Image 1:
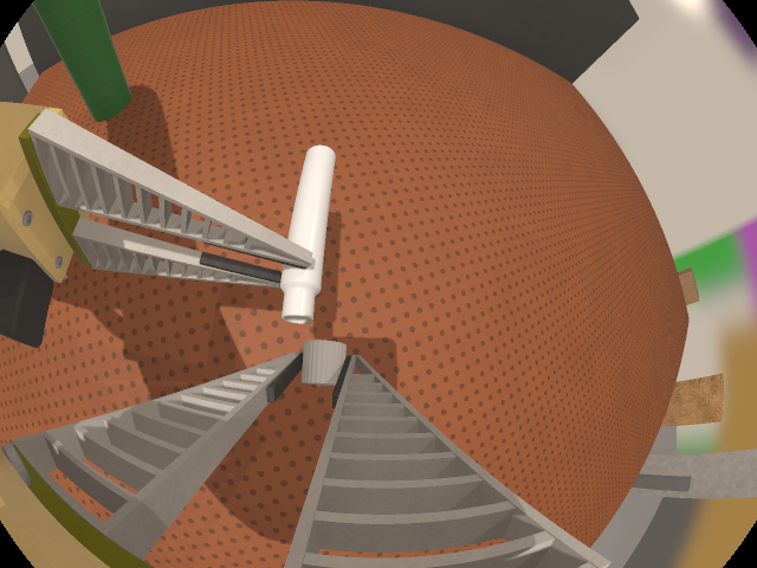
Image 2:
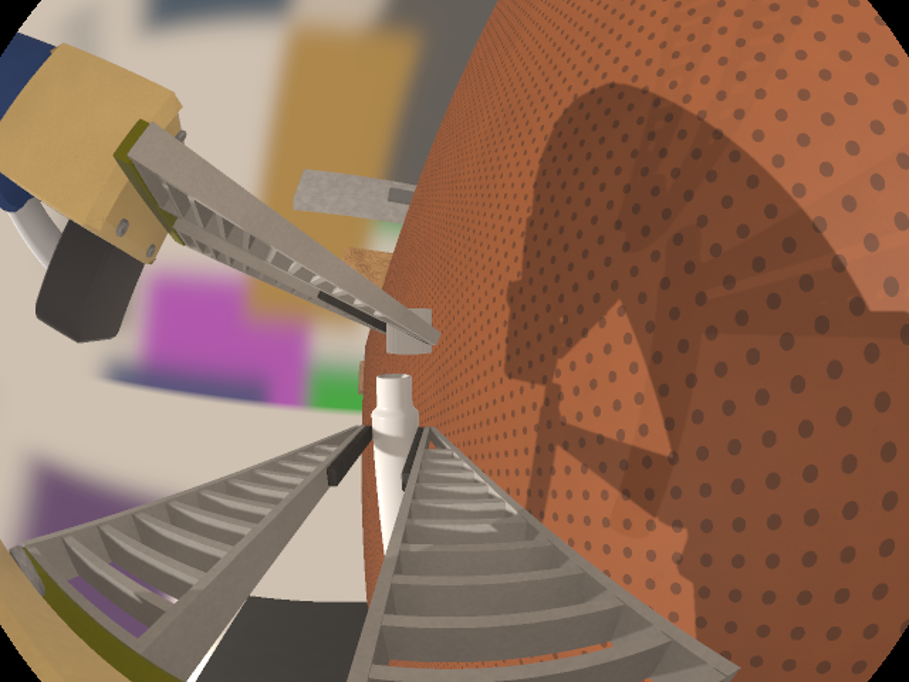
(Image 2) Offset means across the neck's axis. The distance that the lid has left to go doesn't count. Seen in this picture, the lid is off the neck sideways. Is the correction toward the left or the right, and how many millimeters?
Toward the left, 6 mm
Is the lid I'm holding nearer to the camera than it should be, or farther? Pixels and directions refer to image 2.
It's farther than it should be.
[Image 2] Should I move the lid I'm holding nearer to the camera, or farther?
I should move it nearer.
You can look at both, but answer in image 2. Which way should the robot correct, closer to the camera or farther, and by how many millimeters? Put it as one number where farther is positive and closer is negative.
-14 mm
